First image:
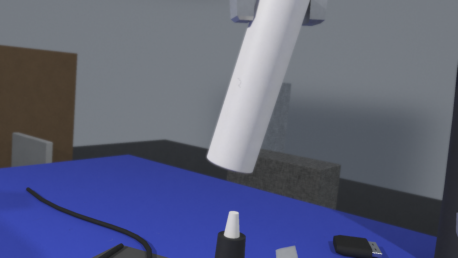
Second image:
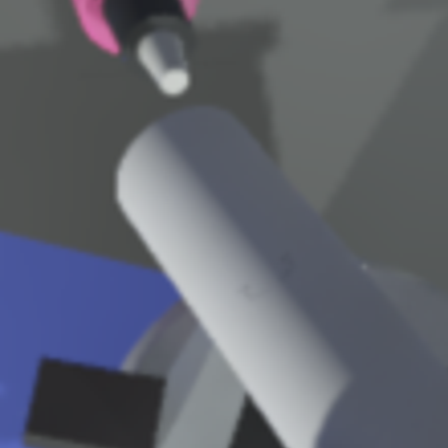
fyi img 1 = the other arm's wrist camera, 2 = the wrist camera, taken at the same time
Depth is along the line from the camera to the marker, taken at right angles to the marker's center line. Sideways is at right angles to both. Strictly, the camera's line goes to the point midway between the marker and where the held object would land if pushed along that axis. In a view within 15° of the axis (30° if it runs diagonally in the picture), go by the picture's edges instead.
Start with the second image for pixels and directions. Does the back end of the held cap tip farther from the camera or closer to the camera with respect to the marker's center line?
farther
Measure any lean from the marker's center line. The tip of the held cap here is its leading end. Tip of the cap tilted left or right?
Left
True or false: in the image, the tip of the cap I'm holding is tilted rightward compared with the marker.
False
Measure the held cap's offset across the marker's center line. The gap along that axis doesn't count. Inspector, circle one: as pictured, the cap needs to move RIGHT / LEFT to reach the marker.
Right
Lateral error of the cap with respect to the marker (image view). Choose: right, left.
Left
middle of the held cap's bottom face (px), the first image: (229, 164)
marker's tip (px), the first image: (233, 212)
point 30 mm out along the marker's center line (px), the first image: (243, 114)
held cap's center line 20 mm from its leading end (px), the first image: (250, 101)
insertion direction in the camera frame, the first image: [-0.09, 0.99, 0.12]
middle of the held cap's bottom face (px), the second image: (182, 166)
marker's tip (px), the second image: (174, 82)
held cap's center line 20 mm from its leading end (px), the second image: (276, 288)
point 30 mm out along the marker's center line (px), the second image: (247, 250)
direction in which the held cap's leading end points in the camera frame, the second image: [-0.31, -0.53, 0.79]
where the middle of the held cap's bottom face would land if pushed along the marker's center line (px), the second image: (150, 89)
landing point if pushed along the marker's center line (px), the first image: (225, 212)
